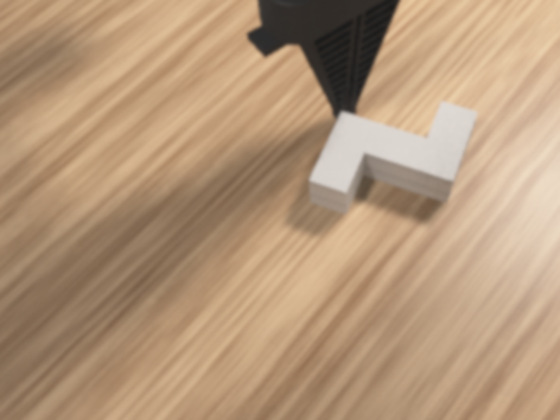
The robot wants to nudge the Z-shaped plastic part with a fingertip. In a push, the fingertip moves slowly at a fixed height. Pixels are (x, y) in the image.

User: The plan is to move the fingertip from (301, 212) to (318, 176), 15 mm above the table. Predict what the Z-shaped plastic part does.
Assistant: It slides, and turns clockwise by about 15° (seen from above).
